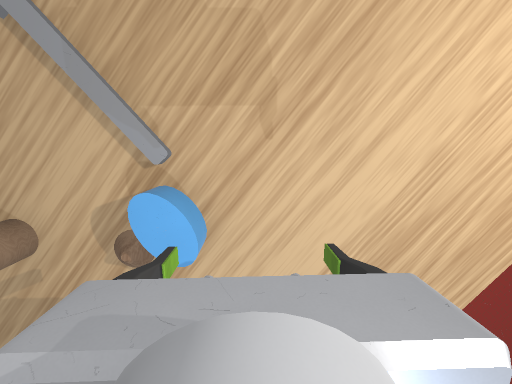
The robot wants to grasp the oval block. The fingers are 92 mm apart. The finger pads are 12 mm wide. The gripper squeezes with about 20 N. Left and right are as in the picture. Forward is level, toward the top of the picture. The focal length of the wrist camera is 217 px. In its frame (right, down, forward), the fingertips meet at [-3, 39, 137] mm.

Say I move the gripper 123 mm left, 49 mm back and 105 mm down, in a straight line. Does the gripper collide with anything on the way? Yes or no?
Yes

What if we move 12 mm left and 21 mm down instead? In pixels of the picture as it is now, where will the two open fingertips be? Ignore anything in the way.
[171, 241] and [298, 239]

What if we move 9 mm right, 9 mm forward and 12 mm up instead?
[185, 250] and [347, 246]
